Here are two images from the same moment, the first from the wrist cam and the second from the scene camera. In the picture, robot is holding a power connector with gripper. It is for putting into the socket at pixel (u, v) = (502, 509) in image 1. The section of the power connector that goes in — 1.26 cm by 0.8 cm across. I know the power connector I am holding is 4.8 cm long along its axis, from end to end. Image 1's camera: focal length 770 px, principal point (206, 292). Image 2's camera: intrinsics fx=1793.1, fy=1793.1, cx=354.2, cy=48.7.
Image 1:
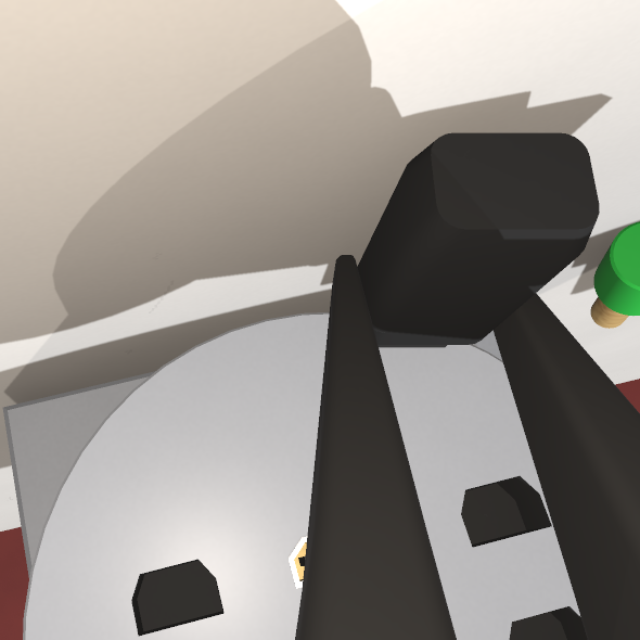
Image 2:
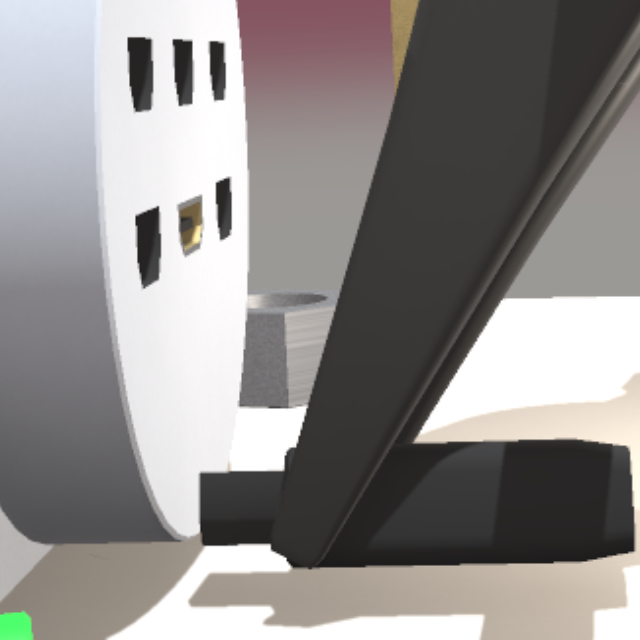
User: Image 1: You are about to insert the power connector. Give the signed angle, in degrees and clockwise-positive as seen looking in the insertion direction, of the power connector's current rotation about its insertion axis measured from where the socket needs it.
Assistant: +14°

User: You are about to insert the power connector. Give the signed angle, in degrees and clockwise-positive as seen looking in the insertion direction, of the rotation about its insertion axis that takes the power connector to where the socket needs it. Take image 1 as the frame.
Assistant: -14°

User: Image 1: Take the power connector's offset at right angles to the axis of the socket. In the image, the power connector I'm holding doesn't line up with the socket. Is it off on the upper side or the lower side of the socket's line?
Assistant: upper

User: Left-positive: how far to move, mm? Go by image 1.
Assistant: -13.8 mm

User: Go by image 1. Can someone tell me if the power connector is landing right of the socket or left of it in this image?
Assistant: It's landing left of it.

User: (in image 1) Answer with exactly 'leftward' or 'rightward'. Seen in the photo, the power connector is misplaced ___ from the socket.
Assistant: leftward
